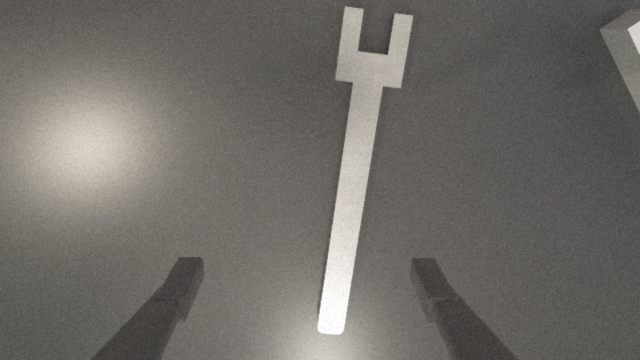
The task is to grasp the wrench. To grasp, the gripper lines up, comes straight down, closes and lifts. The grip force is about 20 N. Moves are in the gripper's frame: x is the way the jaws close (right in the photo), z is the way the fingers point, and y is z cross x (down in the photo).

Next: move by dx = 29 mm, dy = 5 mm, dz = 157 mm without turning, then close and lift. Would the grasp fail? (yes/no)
no

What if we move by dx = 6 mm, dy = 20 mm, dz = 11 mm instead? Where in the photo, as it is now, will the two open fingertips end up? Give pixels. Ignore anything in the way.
(230, 304) and (416, 304)

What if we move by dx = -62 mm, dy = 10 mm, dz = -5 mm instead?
(7, 303) and (219, 303)

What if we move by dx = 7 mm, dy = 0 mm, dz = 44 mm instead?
(245, 217) and (406, 218)

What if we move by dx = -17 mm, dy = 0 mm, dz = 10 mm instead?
(158, 254) and (354, 255)

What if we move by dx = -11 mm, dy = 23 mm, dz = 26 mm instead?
(193, 289) and (364, 289)

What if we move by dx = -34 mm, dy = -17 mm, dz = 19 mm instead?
(116, 196) and (307, 198)
